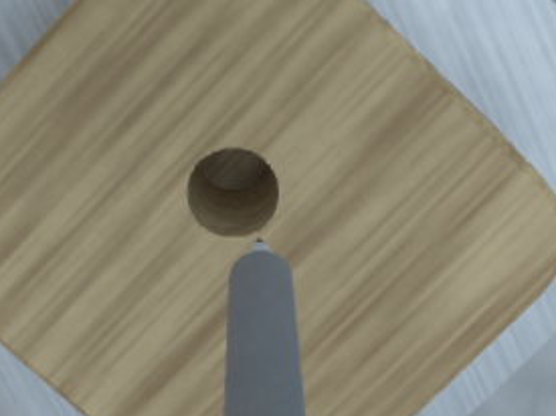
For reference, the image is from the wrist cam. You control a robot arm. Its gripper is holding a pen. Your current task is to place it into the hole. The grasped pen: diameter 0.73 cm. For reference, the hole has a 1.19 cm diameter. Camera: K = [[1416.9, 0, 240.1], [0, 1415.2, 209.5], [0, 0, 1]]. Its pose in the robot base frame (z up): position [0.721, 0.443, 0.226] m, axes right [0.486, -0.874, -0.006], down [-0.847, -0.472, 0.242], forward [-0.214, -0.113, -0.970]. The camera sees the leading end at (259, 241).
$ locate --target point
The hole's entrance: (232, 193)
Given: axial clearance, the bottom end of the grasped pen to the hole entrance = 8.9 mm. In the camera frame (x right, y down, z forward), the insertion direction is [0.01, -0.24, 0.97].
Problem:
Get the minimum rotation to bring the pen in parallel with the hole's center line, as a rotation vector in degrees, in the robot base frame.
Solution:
[-1, 2, 0]
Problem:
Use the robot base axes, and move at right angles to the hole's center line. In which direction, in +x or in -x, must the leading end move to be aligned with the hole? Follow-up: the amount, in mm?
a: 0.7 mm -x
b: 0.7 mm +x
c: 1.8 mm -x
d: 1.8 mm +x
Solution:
d
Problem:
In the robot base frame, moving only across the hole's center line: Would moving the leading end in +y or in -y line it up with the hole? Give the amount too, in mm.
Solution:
4.9 mm +y
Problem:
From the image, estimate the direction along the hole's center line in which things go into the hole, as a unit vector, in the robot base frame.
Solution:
[0.00, 0.00, -1.00]
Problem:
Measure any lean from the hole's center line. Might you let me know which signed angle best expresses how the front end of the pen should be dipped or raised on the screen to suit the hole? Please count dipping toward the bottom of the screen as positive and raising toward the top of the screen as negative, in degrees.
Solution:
+2°
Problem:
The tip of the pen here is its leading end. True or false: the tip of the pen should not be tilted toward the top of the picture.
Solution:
True
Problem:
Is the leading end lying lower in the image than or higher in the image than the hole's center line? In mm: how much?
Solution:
4.0 mm lower
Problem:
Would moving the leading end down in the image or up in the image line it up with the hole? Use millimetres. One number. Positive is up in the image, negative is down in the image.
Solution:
+4.0
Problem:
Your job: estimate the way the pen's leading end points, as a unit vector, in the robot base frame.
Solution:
[0.03, 0.02, -1.00]
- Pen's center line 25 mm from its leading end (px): (261, 311)
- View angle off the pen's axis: 18 deg
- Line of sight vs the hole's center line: 13 deg
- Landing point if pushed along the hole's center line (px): (259, 223)
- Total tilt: 2 deg
